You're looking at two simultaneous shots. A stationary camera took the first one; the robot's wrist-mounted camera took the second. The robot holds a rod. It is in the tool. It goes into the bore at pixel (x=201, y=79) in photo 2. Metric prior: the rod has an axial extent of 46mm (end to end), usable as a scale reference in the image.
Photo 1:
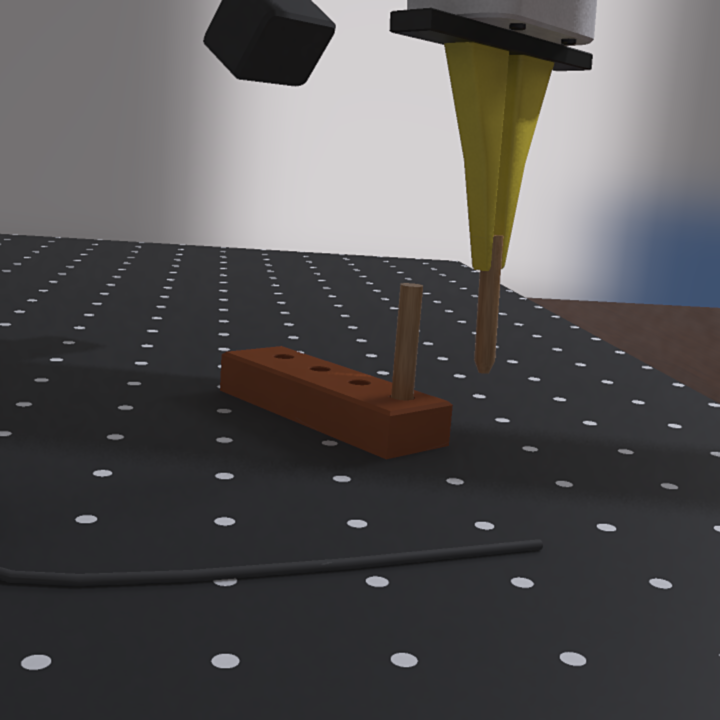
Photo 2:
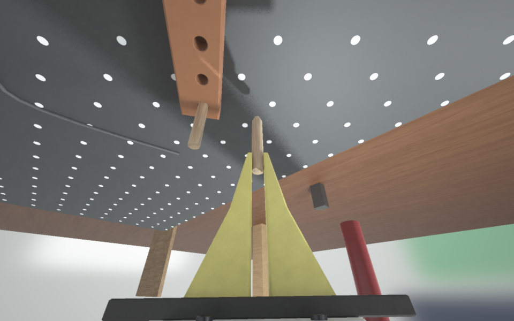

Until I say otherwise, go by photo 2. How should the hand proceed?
Swing the rod's tail end 2° away from the viewer, pivoting on its tip. Shift the rod 38 mm to the left and 20 mm toward the viewer. Then push it straight in.
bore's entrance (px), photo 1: (359, 382)
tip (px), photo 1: (483, 372)
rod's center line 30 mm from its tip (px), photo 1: (489, 284)
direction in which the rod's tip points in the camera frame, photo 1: [-0.04, 0.98, 0.19]
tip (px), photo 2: (256, 118)
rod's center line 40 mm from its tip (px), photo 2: (257, 162)
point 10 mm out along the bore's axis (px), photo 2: (199, 89)
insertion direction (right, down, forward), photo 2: [-0.01, -0.82, 0.57]
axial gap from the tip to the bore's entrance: 4 mm
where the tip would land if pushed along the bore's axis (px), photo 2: (256, 114)
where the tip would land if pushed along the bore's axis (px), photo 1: (482, 383)
